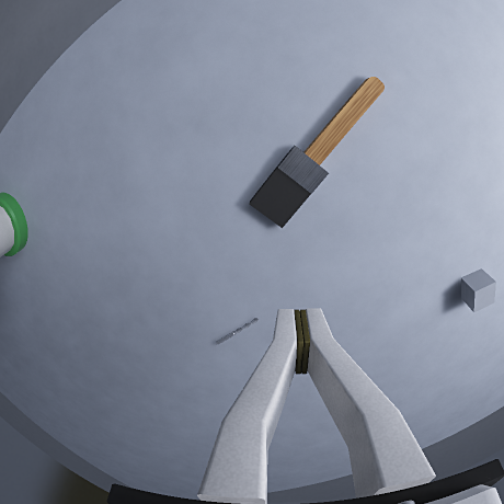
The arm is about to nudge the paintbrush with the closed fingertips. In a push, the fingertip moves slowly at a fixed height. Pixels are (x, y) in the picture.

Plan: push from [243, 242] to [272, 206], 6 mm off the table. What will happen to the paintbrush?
It slides along with almost no turn.
